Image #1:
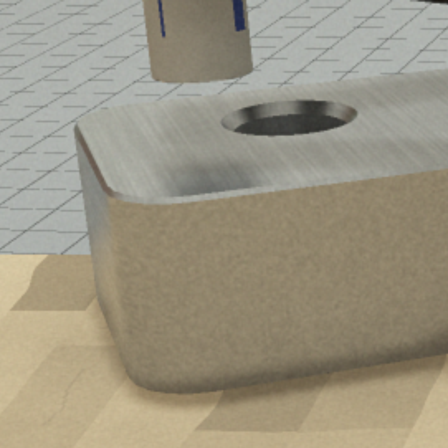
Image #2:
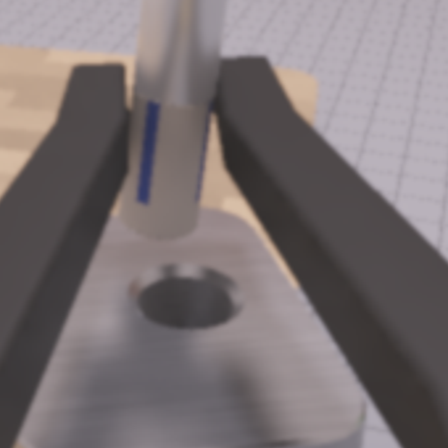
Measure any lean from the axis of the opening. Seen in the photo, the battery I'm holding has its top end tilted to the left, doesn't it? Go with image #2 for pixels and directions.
No
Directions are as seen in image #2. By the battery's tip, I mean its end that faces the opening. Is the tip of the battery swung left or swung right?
It's swung left.
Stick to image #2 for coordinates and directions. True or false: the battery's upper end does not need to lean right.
true
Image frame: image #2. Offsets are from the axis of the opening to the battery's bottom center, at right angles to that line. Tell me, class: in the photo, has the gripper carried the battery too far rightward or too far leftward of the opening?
It has carried it too far leftward.
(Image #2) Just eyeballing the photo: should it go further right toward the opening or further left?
It should go further right.
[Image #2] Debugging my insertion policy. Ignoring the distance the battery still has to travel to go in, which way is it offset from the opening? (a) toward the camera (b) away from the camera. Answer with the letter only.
b
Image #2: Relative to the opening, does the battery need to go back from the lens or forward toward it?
Forward toward the lens, 11.3 mm.
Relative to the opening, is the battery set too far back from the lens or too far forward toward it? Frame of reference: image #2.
Too far back from the lens, 11.3 mm.
